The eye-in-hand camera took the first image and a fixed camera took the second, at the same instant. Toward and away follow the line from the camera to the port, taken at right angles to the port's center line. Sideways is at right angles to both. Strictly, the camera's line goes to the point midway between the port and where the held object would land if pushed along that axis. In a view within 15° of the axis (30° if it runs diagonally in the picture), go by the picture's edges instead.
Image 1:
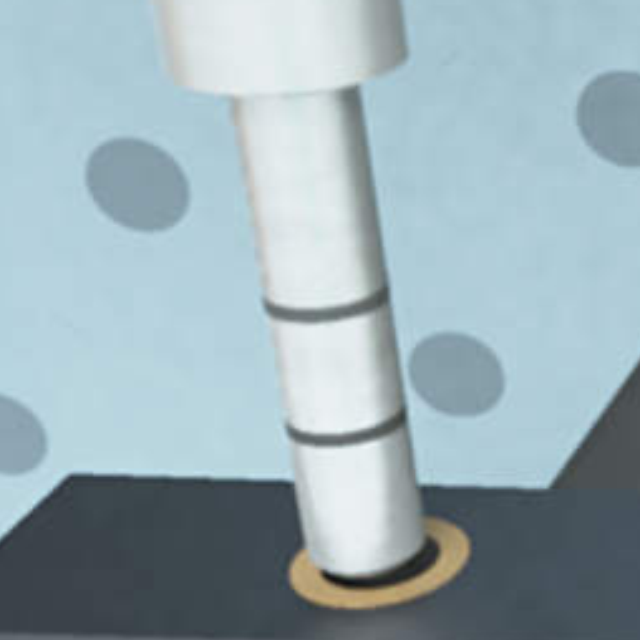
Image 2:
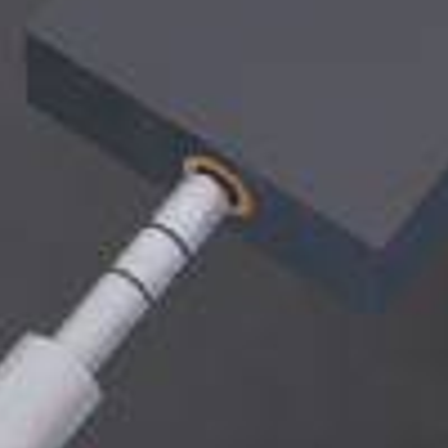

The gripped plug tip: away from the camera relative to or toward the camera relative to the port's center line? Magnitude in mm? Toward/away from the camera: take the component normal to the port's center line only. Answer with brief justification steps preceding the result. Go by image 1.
Image 1: tip at [369, 556], port at [381, 559]
Image 2: tip at [212, 187], port at [217, 186]
Let g be the gap along the axis, d the offset away from image 1's camera, and s the offset to the right in image 1
s ≈ -0.6 mm
In image 1 it looks 0.3 mm out along the axis: 0.86 g + 0.52 d = 0.3
In image 2 it looks -0.4 mm across the axis (right is positive): 0.68 d - 0.73 s = -0.4
Solving: g = 1.1 mm, d = -1.2 mm
Final answer: Toward, 1.2 mm
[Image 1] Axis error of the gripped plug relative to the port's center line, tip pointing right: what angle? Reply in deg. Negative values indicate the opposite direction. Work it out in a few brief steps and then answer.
Tip at [369, 556]
30 mm back along its center line: [289, 60]
If it were straight, that would be at [289, 60]
The difference has a component of 0.0 px left
At about 21.51 px/mm, that's 0.0 / 21.51 = 0.0 mm
Its tail end leans asin(0.0 / 30) = 0° that way
Final answer: 0
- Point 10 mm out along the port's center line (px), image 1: [357, 411]
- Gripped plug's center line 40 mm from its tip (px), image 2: [8, 432]
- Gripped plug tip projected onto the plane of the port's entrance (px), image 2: [217, 180]
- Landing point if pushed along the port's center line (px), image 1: [372, 572]
